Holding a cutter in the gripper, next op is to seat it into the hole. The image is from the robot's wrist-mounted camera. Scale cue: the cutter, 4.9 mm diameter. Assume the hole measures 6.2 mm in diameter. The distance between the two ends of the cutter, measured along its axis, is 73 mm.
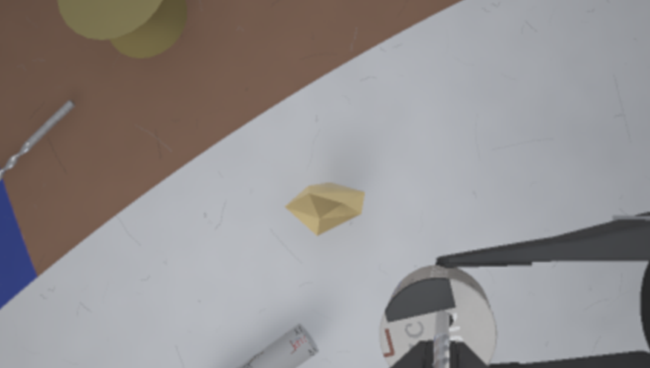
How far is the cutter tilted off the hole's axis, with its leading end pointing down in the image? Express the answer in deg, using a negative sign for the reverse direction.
0

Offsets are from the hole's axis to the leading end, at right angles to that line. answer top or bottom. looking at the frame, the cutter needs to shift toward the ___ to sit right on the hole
bottom

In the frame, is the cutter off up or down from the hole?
up

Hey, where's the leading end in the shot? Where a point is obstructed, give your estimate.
[442, 316]

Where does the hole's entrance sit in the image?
[444, 320]

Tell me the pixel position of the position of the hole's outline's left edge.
[436, 320]

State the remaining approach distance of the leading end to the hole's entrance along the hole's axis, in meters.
Can't tell exactly from nearly end-on: probably 0.0000 to 0.0220 m. A side view would settle it.

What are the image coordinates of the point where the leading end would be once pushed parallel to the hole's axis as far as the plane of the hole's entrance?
[442, 315]
